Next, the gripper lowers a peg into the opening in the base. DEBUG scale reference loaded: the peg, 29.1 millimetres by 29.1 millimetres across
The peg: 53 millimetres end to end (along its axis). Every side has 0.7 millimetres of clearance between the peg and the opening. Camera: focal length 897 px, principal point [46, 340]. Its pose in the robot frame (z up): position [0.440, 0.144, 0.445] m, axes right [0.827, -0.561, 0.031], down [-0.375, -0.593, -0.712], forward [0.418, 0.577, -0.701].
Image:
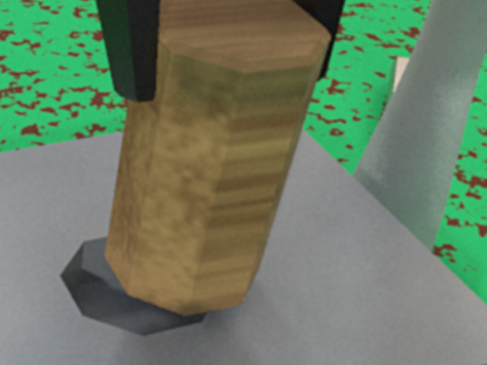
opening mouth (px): [140, 279]
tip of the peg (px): [180, 267]
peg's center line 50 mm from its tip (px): [233, 35]
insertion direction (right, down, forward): [-0.03, 0.71, 0.70]
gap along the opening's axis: 2 mm
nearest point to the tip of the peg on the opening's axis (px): [141, 273]
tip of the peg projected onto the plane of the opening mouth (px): [179, 274]
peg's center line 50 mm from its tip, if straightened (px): [221, 35]

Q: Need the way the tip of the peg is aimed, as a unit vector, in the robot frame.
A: [-0.04, 0.02, -1.00]

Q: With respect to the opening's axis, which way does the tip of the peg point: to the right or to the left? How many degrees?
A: left, 2°

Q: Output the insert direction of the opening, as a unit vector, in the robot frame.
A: [0.00, 0.00, -1.00]

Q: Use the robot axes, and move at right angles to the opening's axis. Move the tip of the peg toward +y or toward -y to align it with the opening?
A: +y

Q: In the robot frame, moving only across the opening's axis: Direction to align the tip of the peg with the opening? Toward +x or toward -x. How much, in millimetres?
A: -x, 8 mm

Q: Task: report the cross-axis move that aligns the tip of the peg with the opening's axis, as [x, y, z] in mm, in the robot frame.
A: [-7.9, 3.0, 0.0]

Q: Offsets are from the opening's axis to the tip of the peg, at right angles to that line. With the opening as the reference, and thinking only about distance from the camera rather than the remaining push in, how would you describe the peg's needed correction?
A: Closer to the camera

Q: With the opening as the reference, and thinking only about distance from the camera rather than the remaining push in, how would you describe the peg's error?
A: Further from the camera than the target
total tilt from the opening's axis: 2°
